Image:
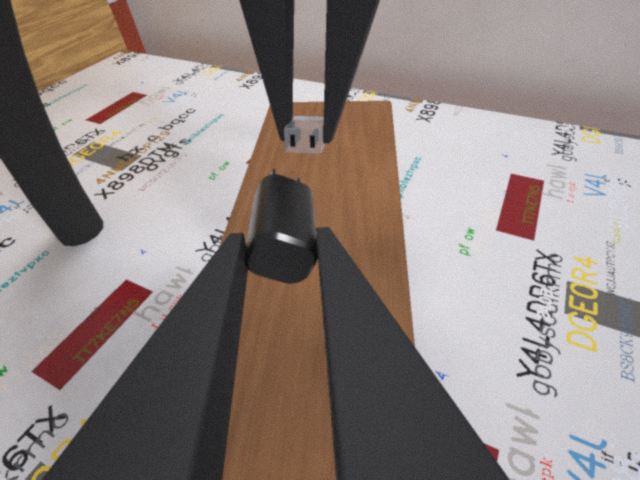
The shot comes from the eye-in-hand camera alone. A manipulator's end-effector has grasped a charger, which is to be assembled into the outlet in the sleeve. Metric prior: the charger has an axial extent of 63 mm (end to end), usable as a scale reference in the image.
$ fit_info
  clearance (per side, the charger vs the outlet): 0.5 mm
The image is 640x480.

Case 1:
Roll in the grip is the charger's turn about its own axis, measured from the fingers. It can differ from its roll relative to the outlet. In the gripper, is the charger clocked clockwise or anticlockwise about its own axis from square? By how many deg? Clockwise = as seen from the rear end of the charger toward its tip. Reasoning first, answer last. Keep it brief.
Across its tip, its midline runs from (270, 173) to (297, 183)
Square in the fingers, that would run from (269, 179) to (298, 177)
So it's rolled about 27° clockwise
Answer: 27° clockwise

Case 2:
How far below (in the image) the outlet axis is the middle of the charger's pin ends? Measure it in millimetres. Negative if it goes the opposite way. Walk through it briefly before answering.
Tip at (284, 178), outlet at (302, 141)
Gap along the axis ≈ 60.6 mm
Pushed straight in, it lands at (308, 141)
Its miss has a component of 0.4 px toward the top of the picture
Scale that way ≈ 1.57 px/mm
Offset = 0.4 / 1.57 = 0.3 mm
Answer: -0.3

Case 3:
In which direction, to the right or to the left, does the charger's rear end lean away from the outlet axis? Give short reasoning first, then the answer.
Tip at (284, 178)
50 mm back along its center line: (282, 239)
If it were straight, that would be at (251, 229)
The difference has a component of 28.2 px to the right
At about 2.52 px/mm, that's 28.2 / 2.52 = 11.2 mm
Its rear end leans asin(11.2 / 50) = 13° that way, so its tip points to the left
Answer: Right

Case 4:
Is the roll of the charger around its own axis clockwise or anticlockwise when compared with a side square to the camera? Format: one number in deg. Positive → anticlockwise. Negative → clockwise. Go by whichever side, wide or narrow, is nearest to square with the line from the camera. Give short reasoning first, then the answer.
Across its tip, its midline runs from (270, 173) to (297, 183)
Square to the camera, that would run from (269, 177) to (298, 179)
So it's rolled about 20° clockwise
Answer: -20

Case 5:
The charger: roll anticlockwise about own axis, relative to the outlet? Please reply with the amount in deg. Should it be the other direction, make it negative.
-25

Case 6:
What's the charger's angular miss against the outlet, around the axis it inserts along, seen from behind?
25 degrees clockwise

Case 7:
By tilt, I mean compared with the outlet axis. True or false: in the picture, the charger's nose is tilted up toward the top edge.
True

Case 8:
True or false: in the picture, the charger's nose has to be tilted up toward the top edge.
False

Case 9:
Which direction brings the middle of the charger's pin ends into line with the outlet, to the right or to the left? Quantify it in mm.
3.6 mm left

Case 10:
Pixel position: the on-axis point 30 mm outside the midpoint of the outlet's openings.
(291, 157)

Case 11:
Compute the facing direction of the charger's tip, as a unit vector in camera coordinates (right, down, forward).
[-0.06, -0.60, 0.79]

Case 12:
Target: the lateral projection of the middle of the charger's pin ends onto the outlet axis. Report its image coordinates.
(277, 178)
